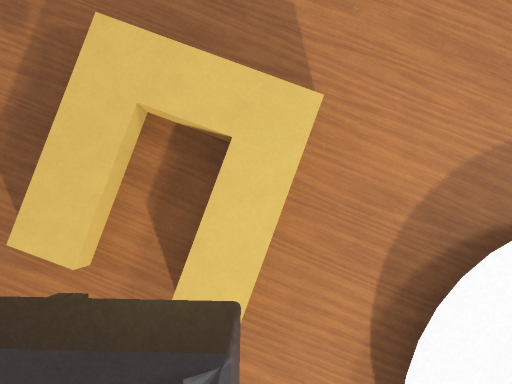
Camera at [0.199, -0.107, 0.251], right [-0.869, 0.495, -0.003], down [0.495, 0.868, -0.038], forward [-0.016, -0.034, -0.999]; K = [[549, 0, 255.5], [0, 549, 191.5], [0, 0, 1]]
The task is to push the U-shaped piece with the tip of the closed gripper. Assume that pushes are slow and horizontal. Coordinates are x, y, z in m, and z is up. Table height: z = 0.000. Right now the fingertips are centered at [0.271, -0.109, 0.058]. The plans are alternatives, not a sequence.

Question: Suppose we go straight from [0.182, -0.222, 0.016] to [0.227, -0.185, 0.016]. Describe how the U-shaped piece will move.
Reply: It slides, and turns counterclockwise by about 20° (seen from above).

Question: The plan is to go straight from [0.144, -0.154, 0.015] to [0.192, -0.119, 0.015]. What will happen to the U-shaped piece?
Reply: It slides, and turns clockwise by about 25° (seen from above).

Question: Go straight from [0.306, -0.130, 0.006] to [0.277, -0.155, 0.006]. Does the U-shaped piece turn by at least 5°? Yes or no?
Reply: Yes

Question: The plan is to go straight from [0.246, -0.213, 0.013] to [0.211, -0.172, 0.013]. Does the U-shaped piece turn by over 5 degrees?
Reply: Yes

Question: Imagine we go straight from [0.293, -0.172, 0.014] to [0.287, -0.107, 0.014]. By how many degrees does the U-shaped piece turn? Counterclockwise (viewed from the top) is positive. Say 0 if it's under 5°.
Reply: 27

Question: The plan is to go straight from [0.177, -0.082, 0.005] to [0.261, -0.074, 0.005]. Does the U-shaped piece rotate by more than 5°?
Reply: Yes
